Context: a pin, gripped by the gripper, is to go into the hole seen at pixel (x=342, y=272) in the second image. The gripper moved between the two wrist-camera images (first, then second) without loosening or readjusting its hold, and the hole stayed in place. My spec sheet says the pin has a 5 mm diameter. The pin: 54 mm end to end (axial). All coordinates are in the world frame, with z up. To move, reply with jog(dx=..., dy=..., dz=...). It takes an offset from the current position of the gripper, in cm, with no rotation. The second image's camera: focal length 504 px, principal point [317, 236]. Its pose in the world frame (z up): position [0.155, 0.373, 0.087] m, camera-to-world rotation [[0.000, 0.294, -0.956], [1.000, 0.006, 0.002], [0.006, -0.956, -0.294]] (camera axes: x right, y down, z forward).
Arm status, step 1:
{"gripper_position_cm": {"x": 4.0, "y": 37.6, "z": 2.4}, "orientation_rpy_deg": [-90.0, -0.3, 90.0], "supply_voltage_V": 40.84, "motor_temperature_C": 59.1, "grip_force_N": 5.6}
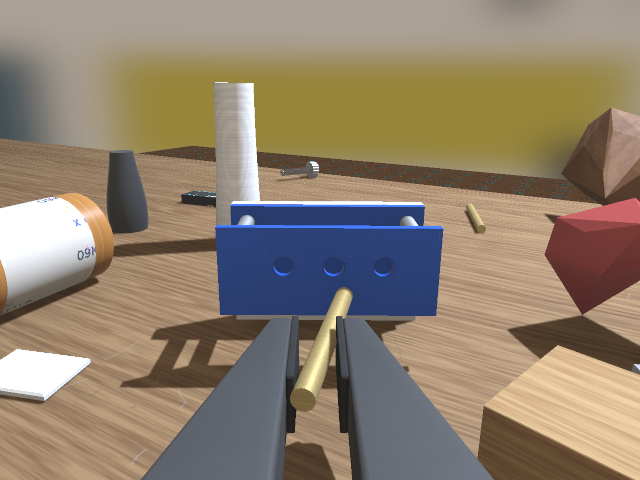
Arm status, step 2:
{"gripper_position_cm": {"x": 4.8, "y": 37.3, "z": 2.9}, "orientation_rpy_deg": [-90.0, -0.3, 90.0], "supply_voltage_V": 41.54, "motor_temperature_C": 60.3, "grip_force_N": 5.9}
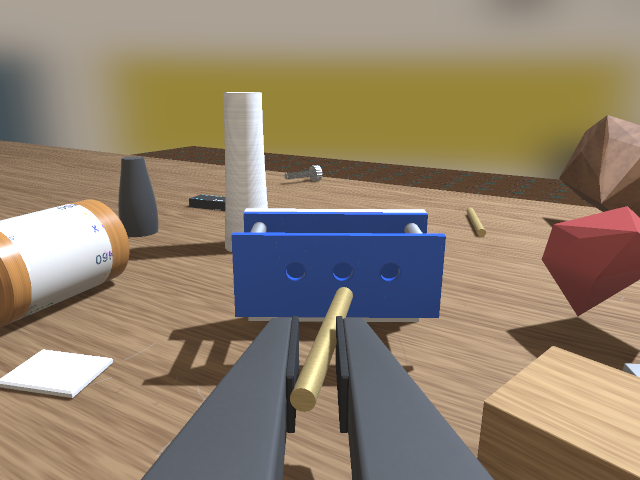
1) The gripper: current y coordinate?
37.3 cm

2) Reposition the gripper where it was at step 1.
jog(dx=-0.8, dy=0.3, dz=-0.5)
